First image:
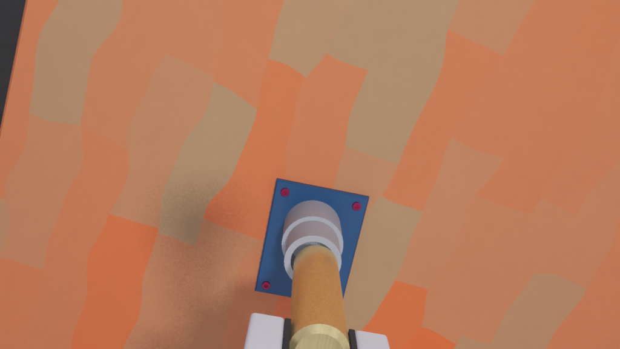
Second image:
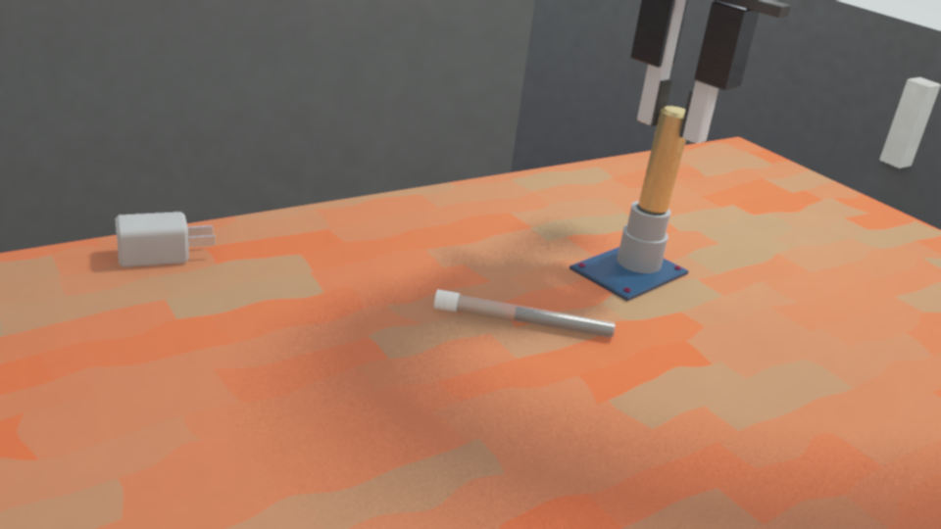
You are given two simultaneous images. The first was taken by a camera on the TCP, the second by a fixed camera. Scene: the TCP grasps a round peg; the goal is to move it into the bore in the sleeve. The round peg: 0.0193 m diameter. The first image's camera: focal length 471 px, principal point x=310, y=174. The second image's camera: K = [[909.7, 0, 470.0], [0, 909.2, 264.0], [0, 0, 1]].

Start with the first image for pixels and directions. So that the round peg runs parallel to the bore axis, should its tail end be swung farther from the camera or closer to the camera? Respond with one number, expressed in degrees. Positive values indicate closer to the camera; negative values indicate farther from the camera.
-3

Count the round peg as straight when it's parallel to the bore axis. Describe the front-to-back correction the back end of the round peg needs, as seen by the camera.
Leaning away from the camera

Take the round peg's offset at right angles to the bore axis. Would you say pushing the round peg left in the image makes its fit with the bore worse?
No

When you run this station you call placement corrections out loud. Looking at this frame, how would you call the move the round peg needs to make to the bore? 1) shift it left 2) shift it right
1

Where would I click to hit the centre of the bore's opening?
x=312, y=262

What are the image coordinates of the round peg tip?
x=315, y=264

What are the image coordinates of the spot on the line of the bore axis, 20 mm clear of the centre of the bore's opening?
x=313, y=285

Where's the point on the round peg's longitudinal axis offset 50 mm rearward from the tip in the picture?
x=317, y=327

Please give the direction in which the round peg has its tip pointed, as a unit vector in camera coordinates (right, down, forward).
[0.00, -0.24, 0.97]

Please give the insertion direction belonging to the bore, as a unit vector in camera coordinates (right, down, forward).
[0.00, -0.29, 0.96]

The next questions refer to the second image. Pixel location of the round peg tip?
x=652, y=209

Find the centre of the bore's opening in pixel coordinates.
x=651, y=208

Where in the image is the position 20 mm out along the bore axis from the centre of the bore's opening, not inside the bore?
x=657, y=180

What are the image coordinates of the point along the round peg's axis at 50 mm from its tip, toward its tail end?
x=671, y=134

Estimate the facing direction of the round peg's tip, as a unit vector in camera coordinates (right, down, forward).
[-0.14, 0.89, 0.43]

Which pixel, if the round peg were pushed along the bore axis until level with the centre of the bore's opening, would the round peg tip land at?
x=652, y=209

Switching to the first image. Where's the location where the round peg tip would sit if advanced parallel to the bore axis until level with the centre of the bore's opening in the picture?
x=315, y=263

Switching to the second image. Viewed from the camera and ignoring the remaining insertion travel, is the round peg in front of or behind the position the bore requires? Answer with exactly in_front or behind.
in_front
